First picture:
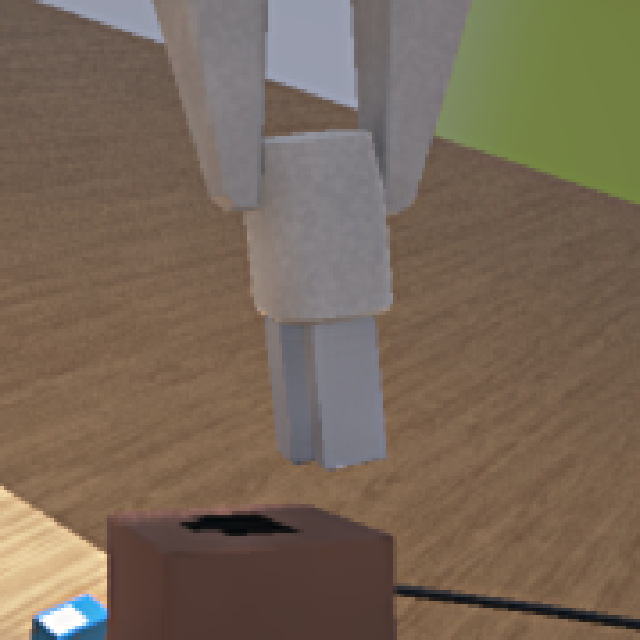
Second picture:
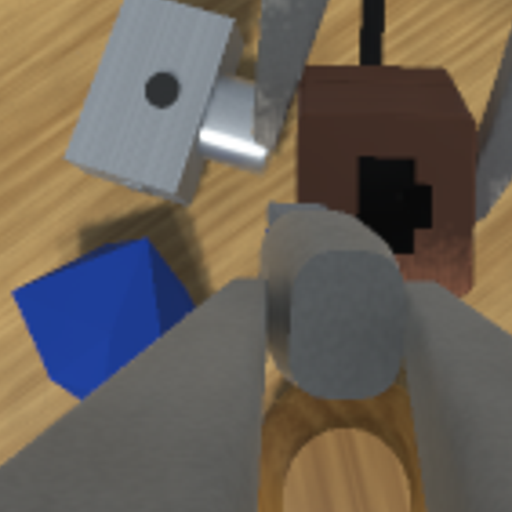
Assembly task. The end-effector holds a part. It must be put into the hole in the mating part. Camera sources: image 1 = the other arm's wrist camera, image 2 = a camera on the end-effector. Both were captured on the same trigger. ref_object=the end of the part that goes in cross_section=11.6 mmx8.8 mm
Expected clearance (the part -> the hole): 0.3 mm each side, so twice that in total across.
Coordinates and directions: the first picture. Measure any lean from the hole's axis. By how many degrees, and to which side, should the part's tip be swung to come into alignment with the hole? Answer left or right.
5 degrees, left
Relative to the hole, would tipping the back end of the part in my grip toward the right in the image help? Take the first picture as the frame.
Yes
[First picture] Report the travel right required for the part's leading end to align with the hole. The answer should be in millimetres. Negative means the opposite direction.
-9.3
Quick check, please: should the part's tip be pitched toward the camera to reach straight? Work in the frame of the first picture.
Yes
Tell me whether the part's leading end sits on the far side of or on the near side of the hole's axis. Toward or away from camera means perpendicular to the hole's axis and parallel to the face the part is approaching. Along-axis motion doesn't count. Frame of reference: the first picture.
Far side
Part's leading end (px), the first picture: x=335, y=449
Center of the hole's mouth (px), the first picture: x=243, y=523
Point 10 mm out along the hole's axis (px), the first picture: x=243, y=420
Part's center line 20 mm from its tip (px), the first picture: x=318, y=260
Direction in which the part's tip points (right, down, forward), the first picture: [0.10, 0.98, 0.16]
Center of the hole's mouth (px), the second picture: x=385, y=205
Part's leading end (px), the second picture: x=291, y=253
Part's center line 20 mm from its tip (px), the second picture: x=322, y=292
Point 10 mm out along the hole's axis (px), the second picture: x=391, y=234
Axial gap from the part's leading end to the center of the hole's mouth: 6.4 mm
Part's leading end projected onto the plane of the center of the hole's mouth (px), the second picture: x=292, y=234
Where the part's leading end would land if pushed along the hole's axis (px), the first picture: x=335, y=511
